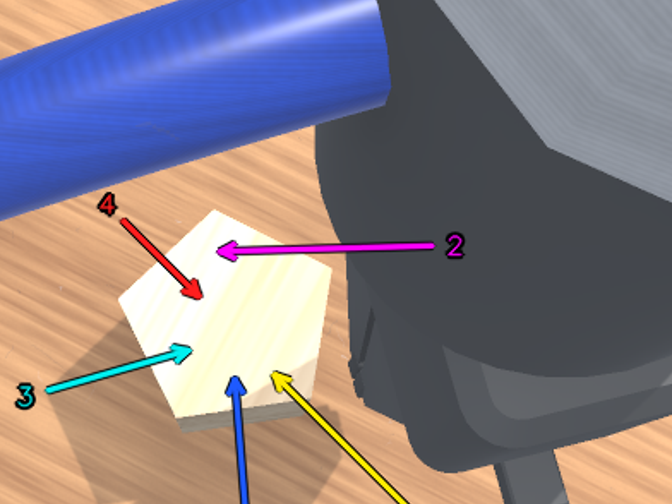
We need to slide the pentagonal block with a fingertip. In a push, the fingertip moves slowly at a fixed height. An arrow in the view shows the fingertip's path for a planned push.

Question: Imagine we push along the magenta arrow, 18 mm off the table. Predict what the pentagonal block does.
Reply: It slides, and turns counterclockwise by about 35° (seen from above).
